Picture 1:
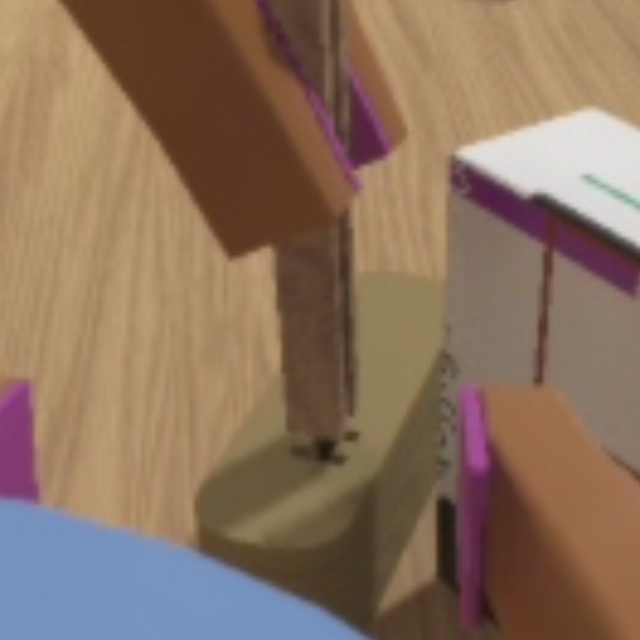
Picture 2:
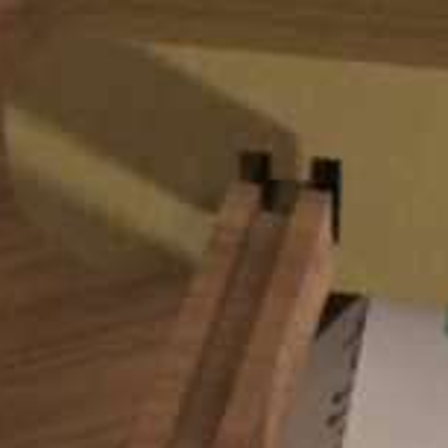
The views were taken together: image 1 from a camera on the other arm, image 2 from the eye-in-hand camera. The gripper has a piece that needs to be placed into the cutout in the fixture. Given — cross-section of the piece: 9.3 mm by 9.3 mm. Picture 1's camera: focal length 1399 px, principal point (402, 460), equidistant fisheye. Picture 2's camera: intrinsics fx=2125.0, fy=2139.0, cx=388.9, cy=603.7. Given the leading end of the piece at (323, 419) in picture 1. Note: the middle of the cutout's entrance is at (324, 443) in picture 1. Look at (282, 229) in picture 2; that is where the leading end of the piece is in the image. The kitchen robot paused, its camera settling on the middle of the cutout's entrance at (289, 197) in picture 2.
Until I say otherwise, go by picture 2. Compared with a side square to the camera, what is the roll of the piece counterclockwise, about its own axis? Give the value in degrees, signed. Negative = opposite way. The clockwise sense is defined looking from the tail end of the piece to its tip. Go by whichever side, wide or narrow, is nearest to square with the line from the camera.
17

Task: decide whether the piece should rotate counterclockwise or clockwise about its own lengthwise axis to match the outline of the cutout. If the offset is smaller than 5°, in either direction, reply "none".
none

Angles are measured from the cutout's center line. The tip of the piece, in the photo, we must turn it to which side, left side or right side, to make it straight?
left

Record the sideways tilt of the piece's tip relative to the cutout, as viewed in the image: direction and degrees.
Right, 3°

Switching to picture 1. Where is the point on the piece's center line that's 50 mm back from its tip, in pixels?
(308, 146)

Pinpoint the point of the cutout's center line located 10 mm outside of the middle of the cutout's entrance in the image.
(323, 393)

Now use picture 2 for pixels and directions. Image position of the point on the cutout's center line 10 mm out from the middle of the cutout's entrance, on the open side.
(273, 264)

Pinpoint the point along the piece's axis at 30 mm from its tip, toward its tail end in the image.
(207, 446)

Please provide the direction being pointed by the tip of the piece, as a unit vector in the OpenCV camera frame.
[0.17, -0.71, 0.68]

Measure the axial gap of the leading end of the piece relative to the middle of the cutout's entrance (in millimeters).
4.8 mm

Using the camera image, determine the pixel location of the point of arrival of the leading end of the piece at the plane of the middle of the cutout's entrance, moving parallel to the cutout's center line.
(289, 197)

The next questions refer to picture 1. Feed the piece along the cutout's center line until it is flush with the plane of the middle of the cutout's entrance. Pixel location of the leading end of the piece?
(324, 443)

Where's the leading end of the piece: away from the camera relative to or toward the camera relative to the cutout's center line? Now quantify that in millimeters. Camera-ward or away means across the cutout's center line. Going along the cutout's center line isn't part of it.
0.0 mm
